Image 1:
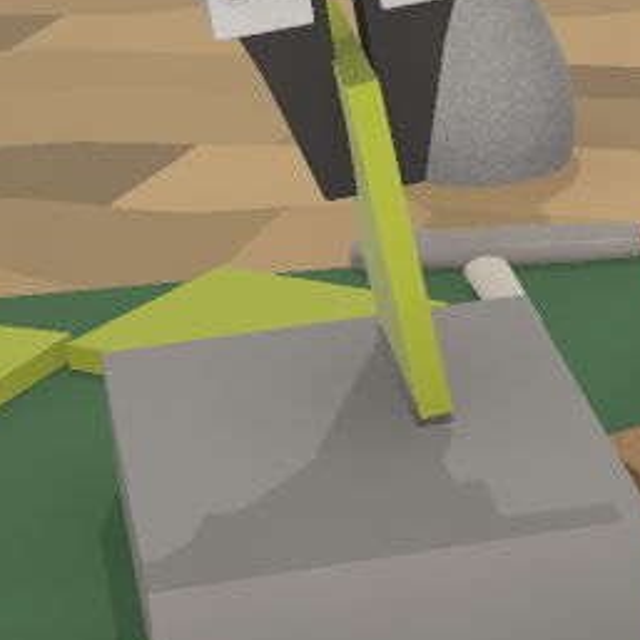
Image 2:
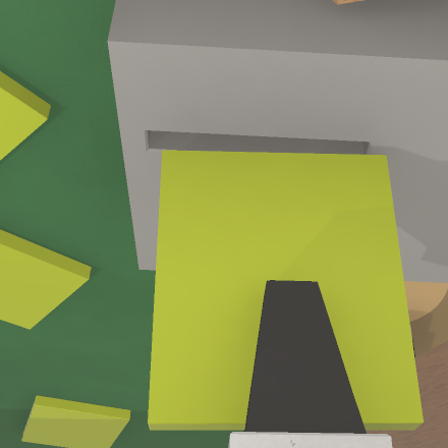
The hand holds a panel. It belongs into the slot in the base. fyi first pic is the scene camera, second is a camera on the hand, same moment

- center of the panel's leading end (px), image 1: (413, 360)
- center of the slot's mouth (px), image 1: (412, 371)
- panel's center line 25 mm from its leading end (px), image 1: (385, 236)
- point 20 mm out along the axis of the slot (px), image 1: (402, 270)
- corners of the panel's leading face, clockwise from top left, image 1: (376, 312), (405, 305), (453, 411), (422, 419)
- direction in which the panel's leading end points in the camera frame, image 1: [0.17, 0.89, 0.41]
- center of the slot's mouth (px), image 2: (258, 146)
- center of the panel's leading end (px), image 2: (274, 159)
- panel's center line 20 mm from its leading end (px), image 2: (277, 232)
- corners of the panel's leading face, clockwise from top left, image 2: (162, 149), (386, 154), (380, 168), (163, 164)
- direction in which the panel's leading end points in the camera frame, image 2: [-0.01, -0.89, 0.45]
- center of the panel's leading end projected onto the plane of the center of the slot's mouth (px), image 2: (274, 147)
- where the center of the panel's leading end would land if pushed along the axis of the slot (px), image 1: (415, 378)

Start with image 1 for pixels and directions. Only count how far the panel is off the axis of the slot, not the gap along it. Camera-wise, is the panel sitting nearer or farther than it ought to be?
nearer

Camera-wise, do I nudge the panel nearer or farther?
farther

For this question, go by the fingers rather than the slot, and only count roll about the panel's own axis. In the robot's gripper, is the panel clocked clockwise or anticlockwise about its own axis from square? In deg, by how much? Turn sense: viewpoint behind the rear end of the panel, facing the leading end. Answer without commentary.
0.1° anticlockwise

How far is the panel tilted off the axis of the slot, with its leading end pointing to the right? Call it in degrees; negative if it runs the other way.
+6.6

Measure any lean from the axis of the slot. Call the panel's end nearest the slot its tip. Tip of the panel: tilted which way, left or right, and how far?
6.6° to the right

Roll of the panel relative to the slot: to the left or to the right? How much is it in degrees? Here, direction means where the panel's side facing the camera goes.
0.1° right

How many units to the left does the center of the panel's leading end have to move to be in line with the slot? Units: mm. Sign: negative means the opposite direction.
+0.4

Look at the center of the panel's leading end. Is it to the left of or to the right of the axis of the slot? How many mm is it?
0.4 mm right

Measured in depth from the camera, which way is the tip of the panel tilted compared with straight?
Away from the camera

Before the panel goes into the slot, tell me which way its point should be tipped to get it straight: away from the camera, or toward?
Toward

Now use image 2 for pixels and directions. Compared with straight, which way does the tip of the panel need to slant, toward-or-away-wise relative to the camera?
Away from the camera

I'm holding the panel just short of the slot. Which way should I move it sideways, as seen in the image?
Left.

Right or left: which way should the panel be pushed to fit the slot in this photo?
It should be pushed to the left.
